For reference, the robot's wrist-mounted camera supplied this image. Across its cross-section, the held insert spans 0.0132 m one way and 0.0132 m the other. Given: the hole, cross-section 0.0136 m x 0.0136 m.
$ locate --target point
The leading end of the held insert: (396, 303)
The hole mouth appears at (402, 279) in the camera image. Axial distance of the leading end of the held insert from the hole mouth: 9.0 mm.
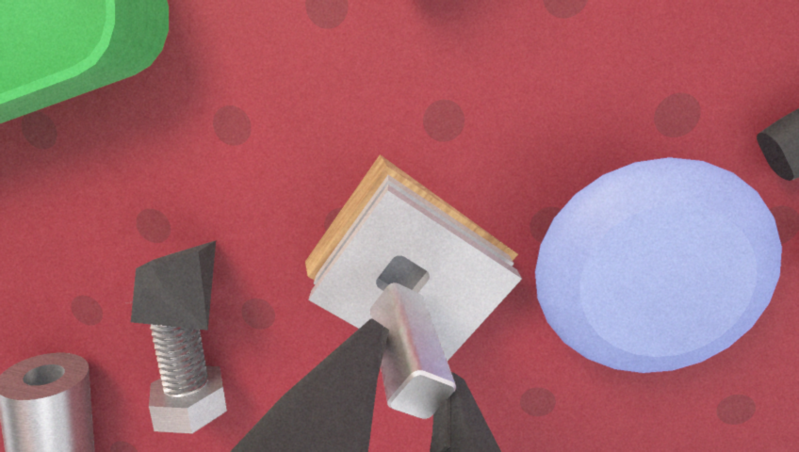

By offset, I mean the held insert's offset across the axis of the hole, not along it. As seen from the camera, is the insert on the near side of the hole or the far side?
far
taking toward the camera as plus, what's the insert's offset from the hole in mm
-3 mm
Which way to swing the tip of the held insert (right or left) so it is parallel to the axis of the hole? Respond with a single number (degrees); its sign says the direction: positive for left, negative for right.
-9
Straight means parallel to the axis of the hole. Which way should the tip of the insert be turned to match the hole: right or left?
Right
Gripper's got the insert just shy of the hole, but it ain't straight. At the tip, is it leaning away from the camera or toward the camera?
Toward
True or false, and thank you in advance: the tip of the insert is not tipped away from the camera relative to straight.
True
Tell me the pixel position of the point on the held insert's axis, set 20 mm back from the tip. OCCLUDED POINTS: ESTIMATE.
(409, 351)
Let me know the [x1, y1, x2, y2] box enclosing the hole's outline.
[372, 252, 433, 305]
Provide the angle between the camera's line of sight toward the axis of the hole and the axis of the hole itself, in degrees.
29
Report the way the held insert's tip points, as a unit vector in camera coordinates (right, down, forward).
[-0.18, -0.48, 0.86]
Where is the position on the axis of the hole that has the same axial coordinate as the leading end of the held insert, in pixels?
(403, 294)
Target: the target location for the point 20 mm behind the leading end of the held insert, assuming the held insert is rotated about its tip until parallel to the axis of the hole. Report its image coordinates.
(397, 345)
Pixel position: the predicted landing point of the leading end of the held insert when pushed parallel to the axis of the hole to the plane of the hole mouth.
(396, 288)
